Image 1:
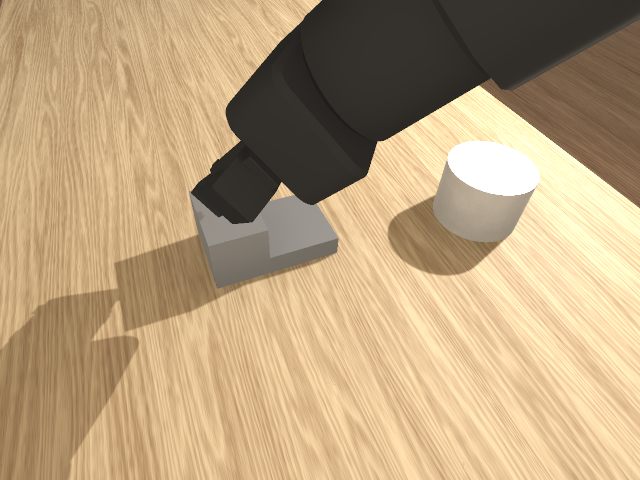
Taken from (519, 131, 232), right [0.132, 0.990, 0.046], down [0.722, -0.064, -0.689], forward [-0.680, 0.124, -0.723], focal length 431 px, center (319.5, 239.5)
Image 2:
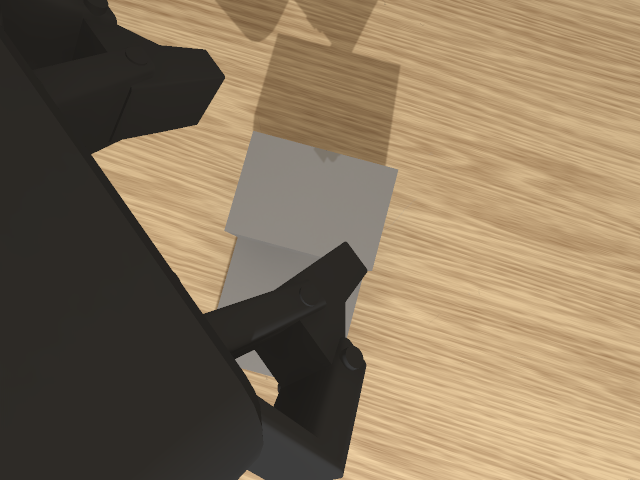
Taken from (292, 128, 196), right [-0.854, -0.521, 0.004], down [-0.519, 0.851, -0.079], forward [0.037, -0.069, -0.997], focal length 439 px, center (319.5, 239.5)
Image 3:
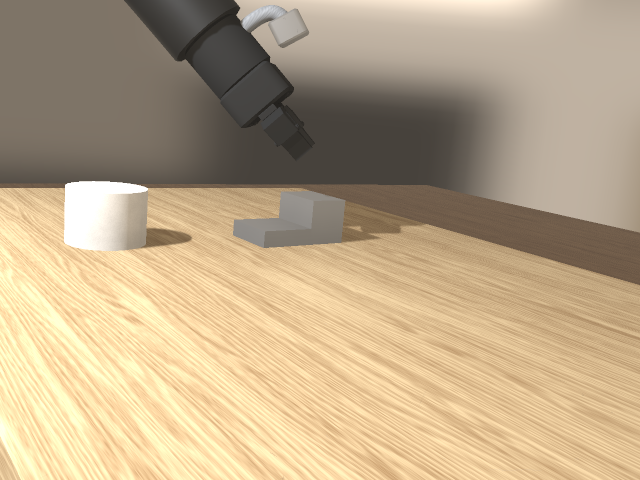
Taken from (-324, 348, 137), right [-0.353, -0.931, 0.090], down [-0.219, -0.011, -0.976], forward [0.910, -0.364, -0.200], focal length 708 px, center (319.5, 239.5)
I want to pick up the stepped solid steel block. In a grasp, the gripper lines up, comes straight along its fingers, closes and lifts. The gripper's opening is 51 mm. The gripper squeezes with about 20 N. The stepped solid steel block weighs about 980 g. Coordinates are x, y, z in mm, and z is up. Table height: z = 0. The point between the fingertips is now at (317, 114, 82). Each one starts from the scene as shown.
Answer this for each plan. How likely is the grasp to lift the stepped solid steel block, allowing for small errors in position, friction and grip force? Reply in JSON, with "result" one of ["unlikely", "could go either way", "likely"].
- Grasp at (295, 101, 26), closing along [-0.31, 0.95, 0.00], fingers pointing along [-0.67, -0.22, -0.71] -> {"result": "likely"}
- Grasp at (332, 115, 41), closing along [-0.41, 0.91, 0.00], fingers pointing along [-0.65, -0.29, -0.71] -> {"result": "could go either way"}
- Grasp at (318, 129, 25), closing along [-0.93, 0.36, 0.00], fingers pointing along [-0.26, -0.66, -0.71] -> {"result": "unlikely"}
